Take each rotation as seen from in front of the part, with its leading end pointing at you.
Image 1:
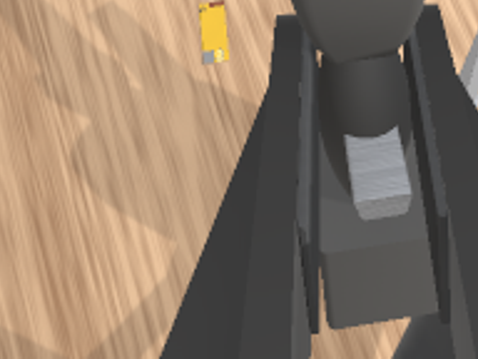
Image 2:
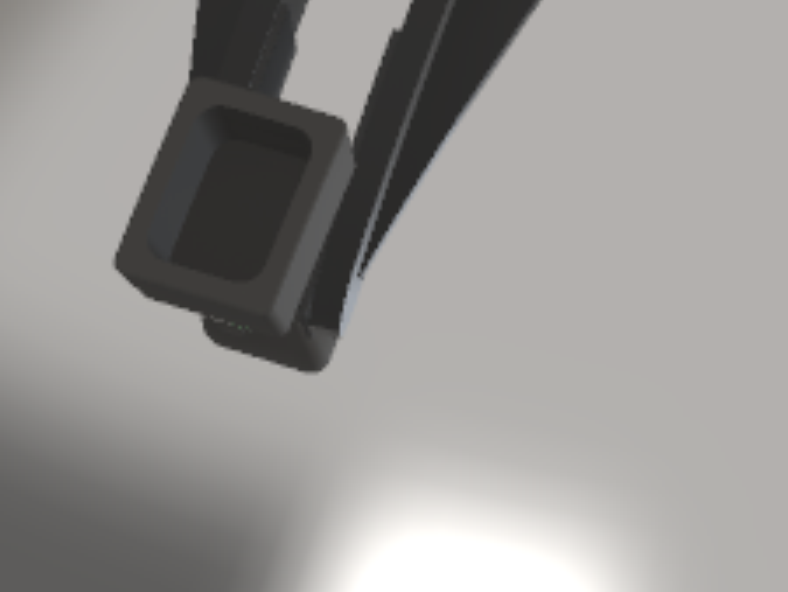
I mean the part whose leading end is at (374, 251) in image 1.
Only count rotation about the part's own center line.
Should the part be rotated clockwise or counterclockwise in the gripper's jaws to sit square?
counterclockwise
